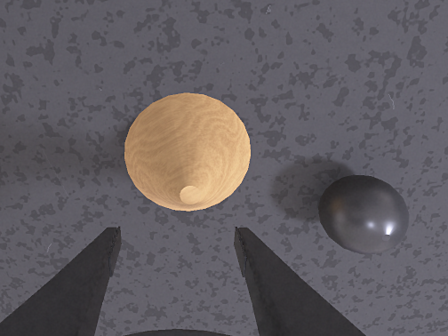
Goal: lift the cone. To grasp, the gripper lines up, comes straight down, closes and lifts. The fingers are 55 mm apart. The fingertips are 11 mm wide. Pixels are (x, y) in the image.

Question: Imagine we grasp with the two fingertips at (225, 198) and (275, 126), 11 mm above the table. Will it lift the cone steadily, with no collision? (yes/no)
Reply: no
